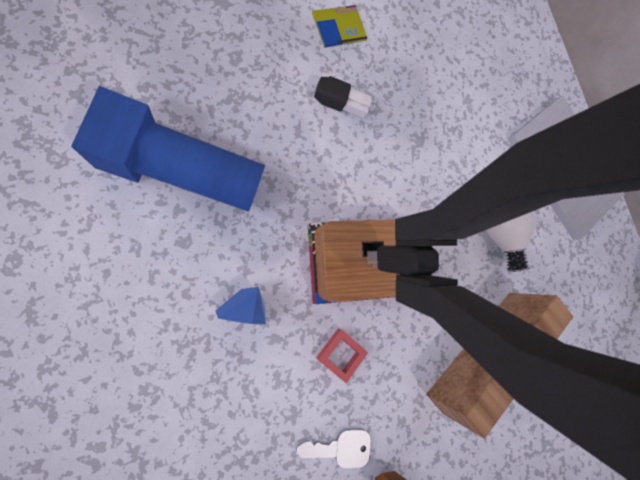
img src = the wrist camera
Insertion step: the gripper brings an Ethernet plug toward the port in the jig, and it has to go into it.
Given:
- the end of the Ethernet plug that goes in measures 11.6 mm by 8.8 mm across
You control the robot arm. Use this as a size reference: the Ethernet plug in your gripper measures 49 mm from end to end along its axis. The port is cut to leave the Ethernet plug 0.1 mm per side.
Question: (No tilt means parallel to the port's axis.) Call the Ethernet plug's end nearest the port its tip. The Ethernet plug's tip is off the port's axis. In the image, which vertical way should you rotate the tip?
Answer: Down
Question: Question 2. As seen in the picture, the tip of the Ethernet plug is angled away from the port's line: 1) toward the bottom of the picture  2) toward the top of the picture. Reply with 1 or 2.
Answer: 2
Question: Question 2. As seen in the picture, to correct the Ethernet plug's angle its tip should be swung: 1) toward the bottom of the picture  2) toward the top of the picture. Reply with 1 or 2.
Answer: 1
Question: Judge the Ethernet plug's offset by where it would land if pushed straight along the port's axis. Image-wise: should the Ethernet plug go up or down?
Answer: Up
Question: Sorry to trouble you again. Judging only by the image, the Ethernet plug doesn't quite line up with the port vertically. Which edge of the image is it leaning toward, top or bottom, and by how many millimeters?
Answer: Bottom, 4.9 mm
